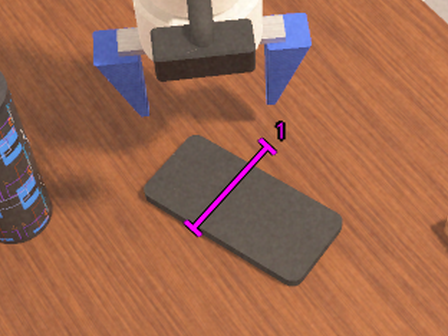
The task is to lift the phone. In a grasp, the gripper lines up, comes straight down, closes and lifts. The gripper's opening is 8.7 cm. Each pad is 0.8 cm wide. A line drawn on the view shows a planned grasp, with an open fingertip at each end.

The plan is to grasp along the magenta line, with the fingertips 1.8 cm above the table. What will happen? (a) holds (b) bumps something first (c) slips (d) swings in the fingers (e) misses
e
